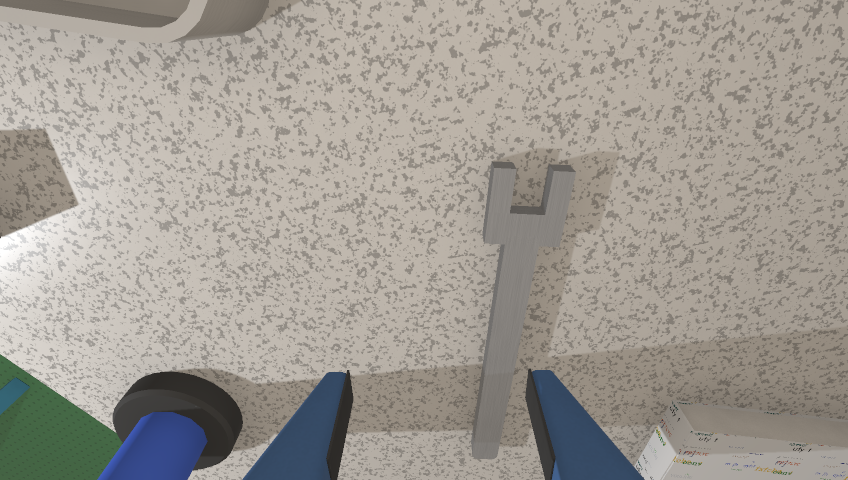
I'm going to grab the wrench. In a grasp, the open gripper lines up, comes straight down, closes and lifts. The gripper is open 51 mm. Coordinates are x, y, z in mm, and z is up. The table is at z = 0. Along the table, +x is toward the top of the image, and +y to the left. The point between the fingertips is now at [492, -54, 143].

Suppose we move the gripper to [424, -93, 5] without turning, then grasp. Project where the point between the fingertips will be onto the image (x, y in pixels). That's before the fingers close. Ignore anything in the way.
[494, 298]

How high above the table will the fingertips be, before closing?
5 mm

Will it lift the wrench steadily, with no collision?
Yes

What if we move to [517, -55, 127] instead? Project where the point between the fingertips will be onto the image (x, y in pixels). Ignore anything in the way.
[444, 283]

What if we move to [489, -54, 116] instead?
[437, 331]
